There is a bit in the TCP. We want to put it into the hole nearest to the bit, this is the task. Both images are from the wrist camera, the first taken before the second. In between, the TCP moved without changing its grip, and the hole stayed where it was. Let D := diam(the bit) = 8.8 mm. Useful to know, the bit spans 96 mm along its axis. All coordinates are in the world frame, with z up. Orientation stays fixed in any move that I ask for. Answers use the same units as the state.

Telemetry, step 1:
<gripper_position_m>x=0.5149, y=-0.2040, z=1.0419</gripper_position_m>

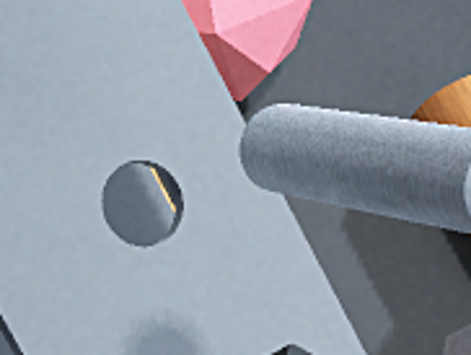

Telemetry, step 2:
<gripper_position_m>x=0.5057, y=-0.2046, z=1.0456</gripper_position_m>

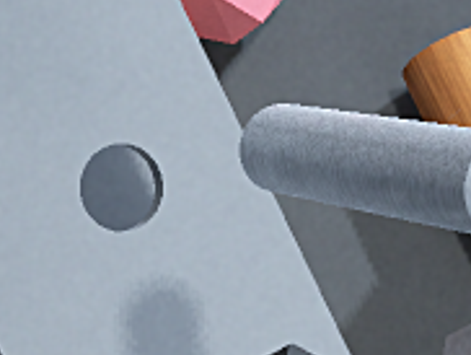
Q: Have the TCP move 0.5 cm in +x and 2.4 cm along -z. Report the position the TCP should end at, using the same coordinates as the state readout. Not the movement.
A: x=0.5107, y=-0.2046, z=1.0216

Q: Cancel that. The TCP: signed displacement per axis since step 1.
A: x=-0.0092, y=-0.0006, z=0.0037
